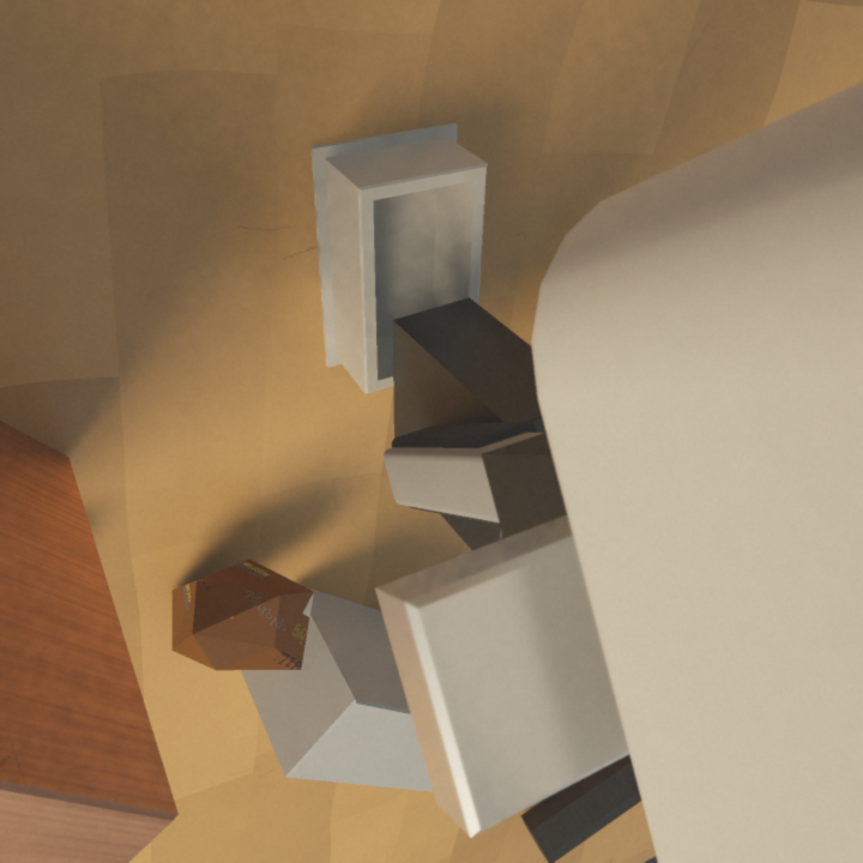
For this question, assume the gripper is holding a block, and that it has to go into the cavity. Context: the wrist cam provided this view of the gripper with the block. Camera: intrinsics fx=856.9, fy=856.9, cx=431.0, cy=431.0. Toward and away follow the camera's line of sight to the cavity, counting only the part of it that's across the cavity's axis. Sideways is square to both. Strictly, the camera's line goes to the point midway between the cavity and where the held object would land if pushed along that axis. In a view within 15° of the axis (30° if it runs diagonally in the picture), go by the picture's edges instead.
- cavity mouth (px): (423, 285)
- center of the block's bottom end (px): (429, 382)
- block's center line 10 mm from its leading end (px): (456, 408)
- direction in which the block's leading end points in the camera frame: [-0.52, -0.54, 0.67]
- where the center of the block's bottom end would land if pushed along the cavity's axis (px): (423, 375)

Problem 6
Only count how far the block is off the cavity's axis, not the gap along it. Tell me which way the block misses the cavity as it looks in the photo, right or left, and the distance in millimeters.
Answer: Left, 12.1 millimeters

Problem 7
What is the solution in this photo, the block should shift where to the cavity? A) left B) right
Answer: B

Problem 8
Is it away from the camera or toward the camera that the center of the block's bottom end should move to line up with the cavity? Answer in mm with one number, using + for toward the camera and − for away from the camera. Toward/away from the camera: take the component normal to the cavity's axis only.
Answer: +16.5

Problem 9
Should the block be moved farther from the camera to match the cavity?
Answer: No

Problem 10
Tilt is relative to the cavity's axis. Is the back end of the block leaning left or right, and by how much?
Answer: Right, 3°

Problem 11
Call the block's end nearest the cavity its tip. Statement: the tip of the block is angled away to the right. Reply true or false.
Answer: false
